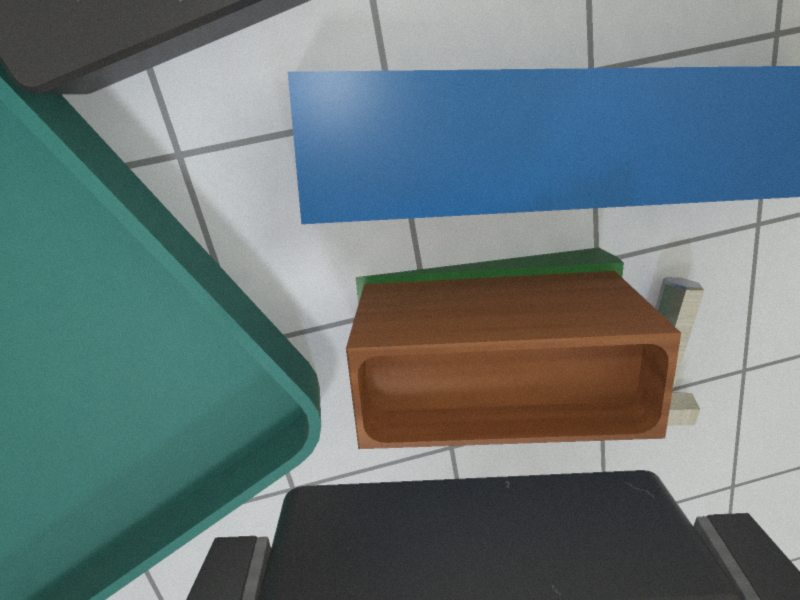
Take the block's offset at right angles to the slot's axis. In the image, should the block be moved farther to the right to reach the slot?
Yes

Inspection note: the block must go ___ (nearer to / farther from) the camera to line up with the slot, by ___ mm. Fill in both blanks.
Nearer to, 4.3 mm

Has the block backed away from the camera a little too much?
Yes

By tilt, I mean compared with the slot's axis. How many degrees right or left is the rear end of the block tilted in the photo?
3° right.

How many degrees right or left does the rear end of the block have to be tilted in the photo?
3° left.

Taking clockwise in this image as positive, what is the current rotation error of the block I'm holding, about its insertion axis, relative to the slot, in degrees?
+2°

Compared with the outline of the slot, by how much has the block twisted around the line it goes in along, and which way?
Clockwise, 2°.
